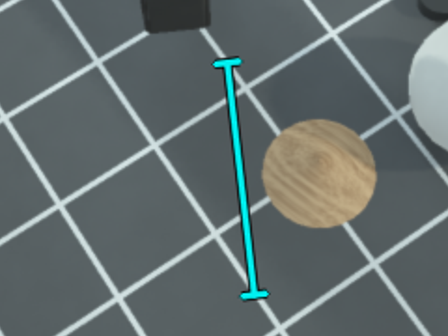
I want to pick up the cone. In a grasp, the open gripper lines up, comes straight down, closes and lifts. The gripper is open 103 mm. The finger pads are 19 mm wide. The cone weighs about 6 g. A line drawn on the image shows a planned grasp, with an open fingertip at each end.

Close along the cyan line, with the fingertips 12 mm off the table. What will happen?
The fingers miss it, and close on air.
